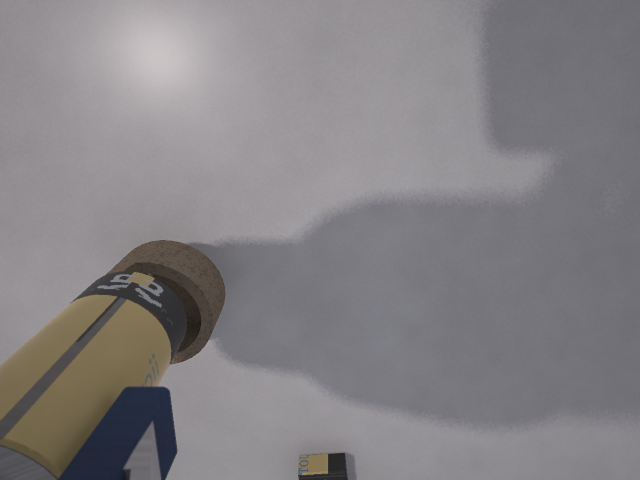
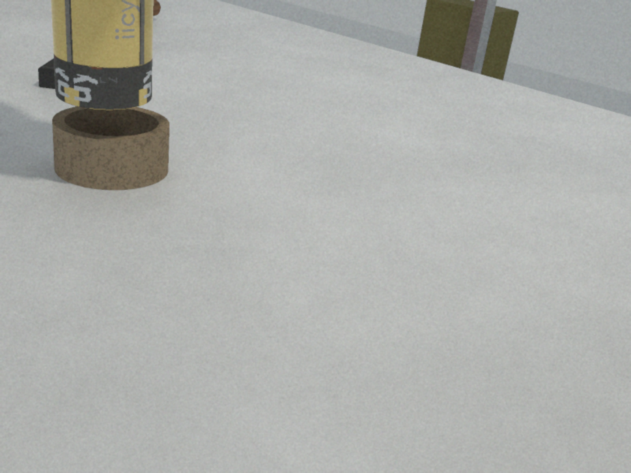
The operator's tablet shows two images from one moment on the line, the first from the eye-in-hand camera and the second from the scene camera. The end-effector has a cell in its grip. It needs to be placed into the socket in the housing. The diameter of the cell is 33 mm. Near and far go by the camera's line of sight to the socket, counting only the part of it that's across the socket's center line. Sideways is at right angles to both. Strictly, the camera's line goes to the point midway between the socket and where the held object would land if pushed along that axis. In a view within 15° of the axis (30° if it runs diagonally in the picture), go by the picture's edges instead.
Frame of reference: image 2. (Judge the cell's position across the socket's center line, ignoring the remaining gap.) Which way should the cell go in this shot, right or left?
It should go right.

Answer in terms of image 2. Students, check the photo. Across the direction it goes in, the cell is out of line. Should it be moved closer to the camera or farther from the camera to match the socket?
Farther
